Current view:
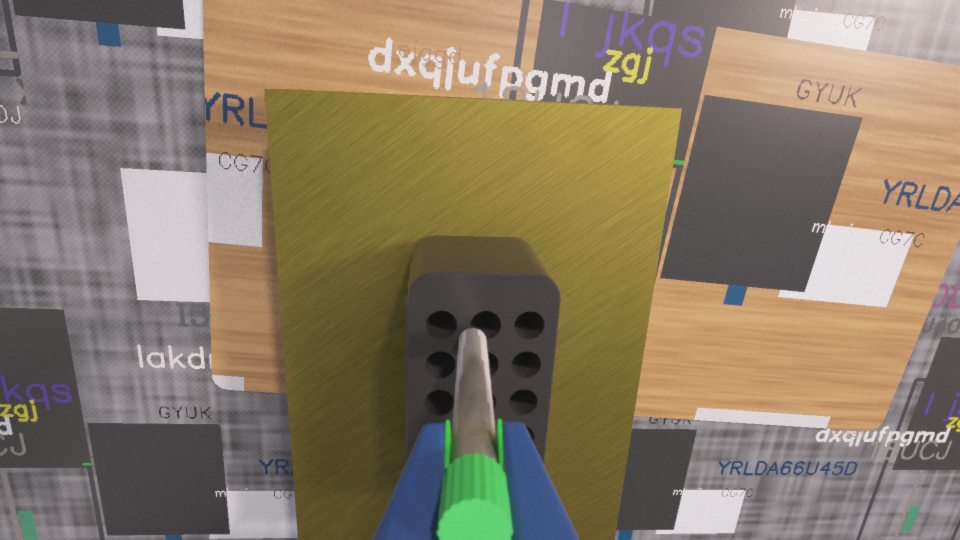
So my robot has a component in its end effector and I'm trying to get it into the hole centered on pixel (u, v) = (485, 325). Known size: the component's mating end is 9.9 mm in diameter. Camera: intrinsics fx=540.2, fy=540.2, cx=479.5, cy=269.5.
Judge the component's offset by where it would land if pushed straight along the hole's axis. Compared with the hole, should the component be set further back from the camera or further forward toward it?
Further forward
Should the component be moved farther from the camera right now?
No
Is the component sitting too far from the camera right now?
Yes
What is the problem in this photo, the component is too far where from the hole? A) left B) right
A
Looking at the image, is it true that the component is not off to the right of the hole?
Yes
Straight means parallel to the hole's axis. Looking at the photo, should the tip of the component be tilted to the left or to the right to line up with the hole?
To the left.
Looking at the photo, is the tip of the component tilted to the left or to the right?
To the right.
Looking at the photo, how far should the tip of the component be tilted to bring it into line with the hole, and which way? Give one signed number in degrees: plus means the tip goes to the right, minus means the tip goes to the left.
-2°
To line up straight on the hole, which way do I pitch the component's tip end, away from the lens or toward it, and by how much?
Toward the lens, 9°
